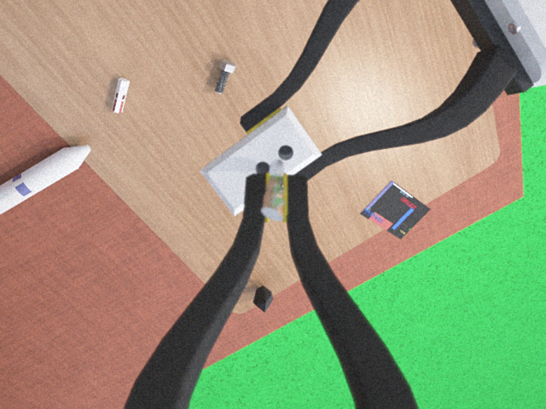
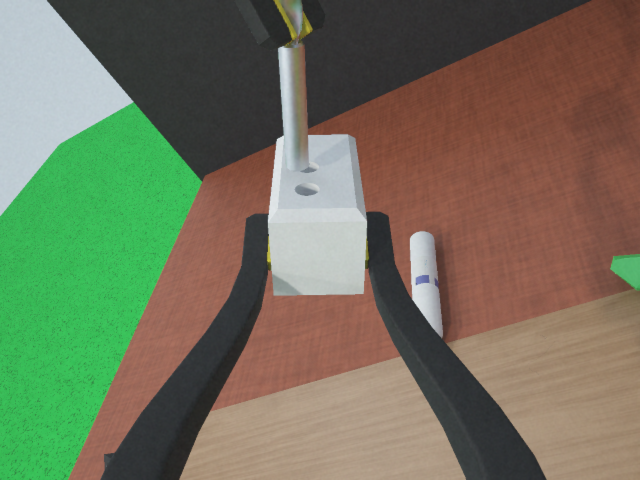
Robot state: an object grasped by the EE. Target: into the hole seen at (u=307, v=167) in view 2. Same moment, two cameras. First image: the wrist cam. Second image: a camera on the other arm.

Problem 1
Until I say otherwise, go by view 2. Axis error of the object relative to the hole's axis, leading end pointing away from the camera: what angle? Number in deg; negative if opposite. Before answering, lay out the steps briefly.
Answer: If it were straight, the object would be seen about 61° from end-on
It's seen about 62° from end-on
Its back end leans 62 - 61 = 1° away from the camera, so its leading end points towards the camera
Final answer: -1
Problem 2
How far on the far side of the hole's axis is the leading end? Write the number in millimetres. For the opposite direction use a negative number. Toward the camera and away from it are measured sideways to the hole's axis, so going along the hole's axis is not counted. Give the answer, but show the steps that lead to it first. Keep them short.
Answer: Leading end at (297, 167), hole at (307, 167)
Gap along the axis ≈ 3.0 mm
Pushed straight in, it lands at (298, 178)
Its miss has a component of 10.7 px towards the camera
Scale that way ≈ 2.02 px/mm
Offset = 10.7 / 2.02 = 5.3 mm
Final answer: -5.3
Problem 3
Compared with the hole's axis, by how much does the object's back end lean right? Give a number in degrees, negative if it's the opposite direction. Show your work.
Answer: Leading end at (297, 167)
30 mm back along its center line: (290, 38)
If it were straight, that would be at (292, 39)
The difference has a component of 1.8 px left
At about 4.81 px/mm, that's 1.8 / 4.81 = 0.4 mm
Its back end leans asin(0.4 / 30) = 1° that way, so its leading end points right
Final answer: -1
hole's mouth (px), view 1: (262, 169)
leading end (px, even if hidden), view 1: (277, 166)
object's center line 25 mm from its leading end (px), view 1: (276, 180)
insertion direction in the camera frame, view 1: [0.02, -0.23, 0.97]
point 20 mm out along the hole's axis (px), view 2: (305, 90)
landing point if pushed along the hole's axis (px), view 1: (277, 165)
